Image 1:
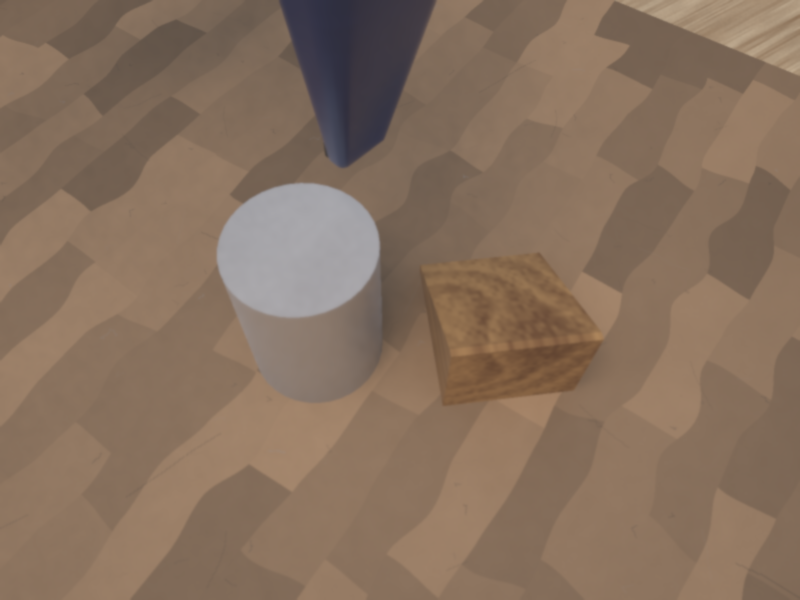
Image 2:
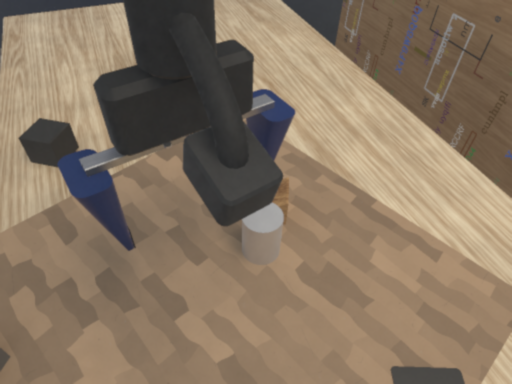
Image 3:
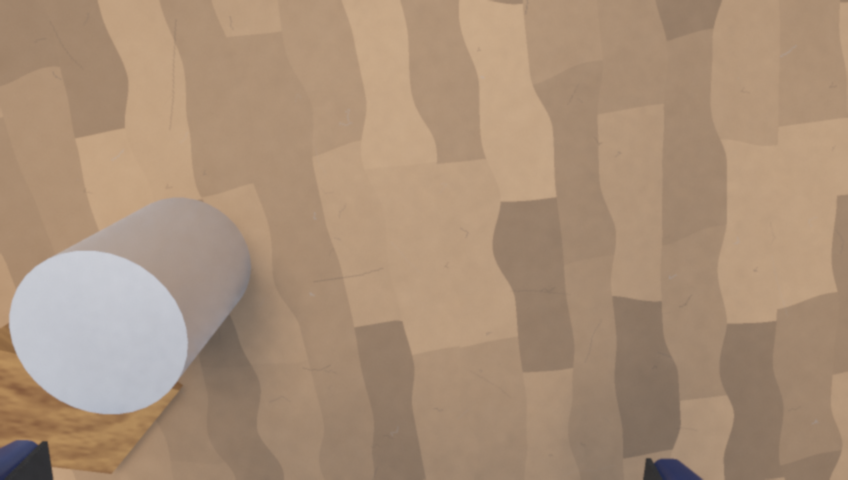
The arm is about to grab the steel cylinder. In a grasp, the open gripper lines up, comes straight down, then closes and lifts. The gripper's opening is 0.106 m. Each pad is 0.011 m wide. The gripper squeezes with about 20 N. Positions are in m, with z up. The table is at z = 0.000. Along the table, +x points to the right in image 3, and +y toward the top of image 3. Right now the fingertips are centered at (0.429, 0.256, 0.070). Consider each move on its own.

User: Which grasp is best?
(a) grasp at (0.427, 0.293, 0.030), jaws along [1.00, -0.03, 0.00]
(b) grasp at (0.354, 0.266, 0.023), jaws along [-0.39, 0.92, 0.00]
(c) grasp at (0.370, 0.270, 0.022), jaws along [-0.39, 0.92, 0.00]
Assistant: (c)

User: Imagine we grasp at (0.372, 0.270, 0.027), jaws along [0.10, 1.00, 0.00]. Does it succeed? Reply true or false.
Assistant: true

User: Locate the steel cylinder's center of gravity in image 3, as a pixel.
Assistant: (148, 293)
